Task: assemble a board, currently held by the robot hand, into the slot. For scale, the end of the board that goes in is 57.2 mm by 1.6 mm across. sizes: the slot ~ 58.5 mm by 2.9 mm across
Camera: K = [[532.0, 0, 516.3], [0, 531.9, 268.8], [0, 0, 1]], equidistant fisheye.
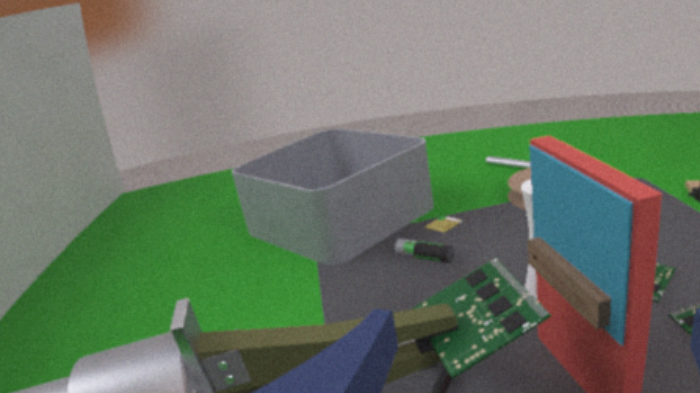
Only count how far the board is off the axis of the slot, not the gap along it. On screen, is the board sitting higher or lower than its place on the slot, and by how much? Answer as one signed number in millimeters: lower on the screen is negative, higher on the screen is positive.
+4 mm
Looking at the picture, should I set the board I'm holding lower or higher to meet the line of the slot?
lower
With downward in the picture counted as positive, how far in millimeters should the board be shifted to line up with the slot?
+4 mm
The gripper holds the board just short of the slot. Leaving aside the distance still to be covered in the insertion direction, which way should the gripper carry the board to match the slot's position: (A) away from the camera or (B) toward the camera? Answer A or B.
A
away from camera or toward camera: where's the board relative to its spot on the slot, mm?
toward camera, 13 mm
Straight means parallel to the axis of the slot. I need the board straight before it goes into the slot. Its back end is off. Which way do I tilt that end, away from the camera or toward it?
Toward the camera.
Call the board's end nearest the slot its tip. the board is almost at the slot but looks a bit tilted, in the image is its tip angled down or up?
its tip is angled up.
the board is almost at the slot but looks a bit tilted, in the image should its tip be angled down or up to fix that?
its tip should be angled down.
